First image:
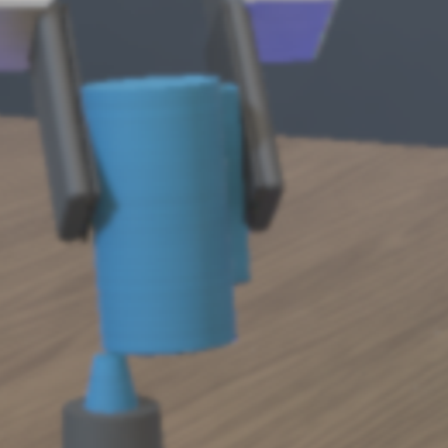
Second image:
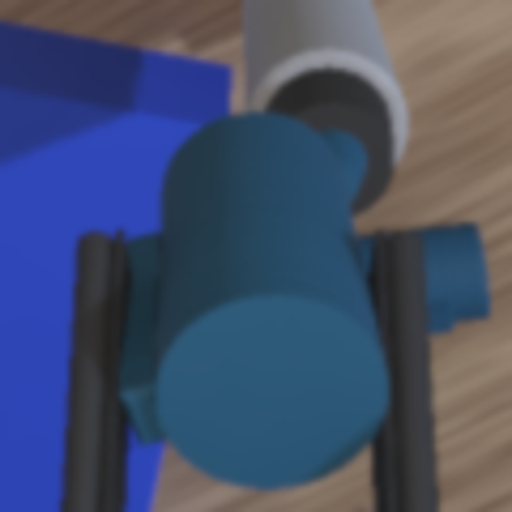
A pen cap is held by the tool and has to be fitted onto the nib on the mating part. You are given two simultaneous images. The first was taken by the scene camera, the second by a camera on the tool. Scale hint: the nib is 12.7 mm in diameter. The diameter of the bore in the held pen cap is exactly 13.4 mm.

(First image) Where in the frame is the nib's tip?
[110, 356]
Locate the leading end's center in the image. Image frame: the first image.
[169, 344]
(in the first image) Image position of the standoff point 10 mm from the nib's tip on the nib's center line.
[107, 272]
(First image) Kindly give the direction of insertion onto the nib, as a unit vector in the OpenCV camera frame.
[0.00, 0.95, 0.31]
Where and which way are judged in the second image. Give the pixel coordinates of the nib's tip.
[336, 187]
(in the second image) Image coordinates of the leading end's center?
[253, 194]
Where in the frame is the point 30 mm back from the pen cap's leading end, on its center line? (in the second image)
[271, 391]
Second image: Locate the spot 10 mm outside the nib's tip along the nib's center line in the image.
[343, 233]
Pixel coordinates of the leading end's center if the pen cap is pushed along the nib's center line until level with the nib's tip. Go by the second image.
[253, 191]
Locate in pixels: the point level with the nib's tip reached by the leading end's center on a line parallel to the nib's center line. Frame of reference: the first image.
[169, 351]
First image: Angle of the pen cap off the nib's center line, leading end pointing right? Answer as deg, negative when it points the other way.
+3
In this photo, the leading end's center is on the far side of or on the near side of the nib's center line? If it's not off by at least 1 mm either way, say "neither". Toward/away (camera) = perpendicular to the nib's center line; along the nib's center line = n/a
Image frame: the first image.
far side
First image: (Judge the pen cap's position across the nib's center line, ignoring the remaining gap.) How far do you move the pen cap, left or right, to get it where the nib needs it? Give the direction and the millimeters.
7 mm left
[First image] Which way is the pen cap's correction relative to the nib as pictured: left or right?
Left
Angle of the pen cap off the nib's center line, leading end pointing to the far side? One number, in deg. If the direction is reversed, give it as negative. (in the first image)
-4
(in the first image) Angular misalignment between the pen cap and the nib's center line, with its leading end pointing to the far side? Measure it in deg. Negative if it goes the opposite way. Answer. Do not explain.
-4
